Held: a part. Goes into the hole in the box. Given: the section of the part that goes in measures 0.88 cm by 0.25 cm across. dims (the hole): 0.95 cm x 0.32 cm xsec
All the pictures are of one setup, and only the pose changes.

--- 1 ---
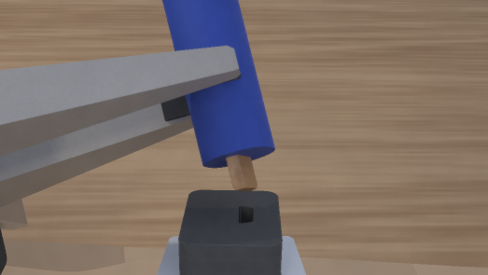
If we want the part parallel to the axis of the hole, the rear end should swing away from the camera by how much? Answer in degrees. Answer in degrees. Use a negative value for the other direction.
-28

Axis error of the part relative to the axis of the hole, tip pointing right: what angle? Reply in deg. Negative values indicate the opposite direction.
15

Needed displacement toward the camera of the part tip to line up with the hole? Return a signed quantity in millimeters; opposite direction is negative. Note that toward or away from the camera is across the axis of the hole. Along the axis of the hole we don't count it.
-4.1

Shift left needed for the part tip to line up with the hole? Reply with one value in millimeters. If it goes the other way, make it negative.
0.2
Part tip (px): (247,189)
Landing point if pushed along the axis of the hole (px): (246,222)

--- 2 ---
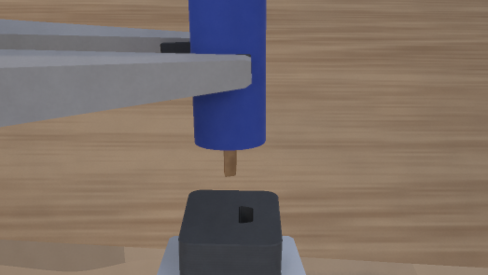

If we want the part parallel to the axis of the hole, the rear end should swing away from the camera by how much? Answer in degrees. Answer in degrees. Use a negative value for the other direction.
-1

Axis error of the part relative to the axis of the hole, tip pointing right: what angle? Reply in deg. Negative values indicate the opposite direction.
2

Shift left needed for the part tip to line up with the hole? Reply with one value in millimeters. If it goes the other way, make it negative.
-3.4
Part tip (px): (230,170)
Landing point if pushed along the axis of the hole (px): (230,214)

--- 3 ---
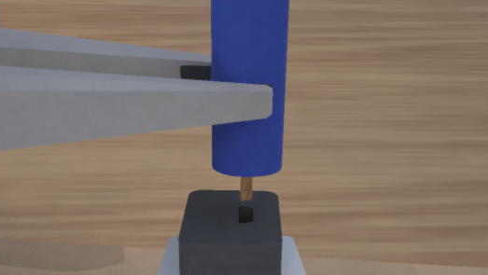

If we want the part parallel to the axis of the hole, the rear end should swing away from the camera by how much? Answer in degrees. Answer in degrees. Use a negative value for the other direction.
0

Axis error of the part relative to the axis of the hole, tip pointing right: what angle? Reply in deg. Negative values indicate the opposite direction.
0

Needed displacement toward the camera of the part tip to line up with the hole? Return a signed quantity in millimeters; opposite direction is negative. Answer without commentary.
0.0

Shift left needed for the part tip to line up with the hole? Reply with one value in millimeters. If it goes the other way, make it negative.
0.0
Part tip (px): (246,194)
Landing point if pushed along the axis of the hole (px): (245,214)

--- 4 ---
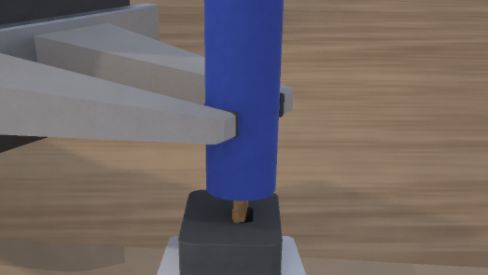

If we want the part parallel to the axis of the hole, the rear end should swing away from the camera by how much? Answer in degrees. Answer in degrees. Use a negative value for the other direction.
1

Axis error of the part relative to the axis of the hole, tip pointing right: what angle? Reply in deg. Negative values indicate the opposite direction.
0

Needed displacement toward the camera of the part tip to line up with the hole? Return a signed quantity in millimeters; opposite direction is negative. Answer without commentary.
-1.0

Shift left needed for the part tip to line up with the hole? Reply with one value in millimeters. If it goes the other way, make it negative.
-1.1
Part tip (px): (240,215)
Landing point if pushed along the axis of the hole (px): (240,216)

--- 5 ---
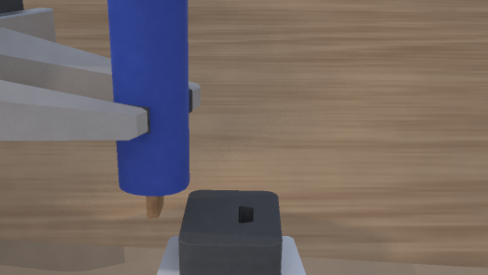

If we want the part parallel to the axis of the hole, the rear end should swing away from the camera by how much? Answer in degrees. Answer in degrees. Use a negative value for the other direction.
0

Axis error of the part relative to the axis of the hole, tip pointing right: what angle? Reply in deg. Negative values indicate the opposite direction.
-1

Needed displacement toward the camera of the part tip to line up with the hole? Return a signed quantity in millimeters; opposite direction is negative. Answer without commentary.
1.0

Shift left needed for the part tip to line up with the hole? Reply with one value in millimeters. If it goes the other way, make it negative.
-19.6
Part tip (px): (155,211)
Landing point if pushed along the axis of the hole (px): (156,213)

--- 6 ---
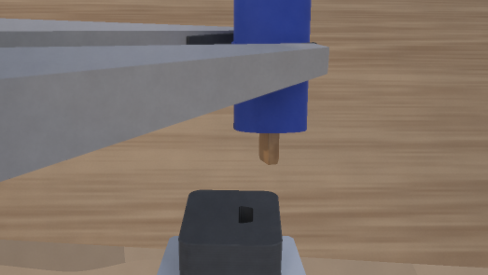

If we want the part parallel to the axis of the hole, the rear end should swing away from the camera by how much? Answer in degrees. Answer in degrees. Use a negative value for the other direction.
-10

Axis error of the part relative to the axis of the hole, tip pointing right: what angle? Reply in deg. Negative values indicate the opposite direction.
1

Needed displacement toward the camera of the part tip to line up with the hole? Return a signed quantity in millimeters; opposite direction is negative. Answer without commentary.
0.5

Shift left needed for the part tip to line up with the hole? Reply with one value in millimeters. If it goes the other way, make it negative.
4.6
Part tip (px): (268,161)
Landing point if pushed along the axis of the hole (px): (267,214)

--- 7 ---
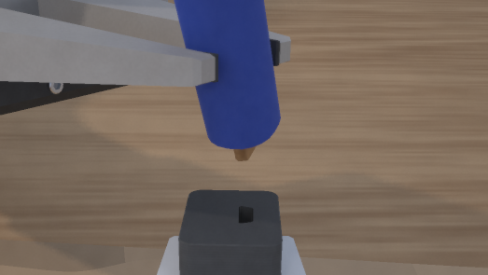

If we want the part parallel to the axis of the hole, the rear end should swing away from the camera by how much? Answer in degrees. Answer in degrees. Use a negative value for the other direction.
21

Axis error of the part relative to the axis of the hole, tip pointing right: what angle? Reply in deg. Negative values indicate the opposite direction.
10

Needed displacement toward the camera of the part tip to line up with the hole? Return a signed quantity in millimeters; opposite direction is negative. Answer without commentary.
4.7

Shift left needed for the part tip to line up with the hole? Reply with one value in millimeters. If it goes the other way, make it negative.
0.4
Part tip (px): (248,150)
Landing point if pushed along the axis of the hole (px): (247,206)

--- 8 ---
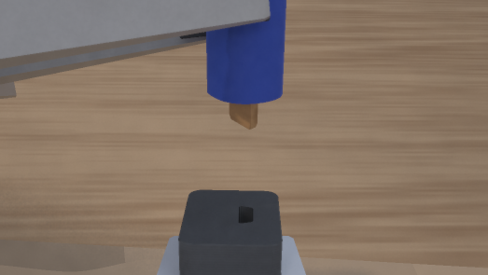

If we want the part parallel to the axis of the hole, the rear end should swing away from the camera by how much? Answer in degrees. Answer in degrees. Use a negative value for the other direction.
4

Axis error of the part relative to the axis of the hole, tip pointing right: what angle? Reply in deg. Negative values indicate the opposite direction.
0

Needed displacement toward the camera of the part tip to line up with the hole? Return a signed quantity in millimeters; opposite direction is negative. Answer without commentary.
6.4

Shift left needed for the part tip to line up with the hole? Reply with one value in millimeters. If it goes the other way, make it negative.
-0.8
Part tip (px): (244,123)
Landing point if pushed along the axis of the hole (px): (242,203)
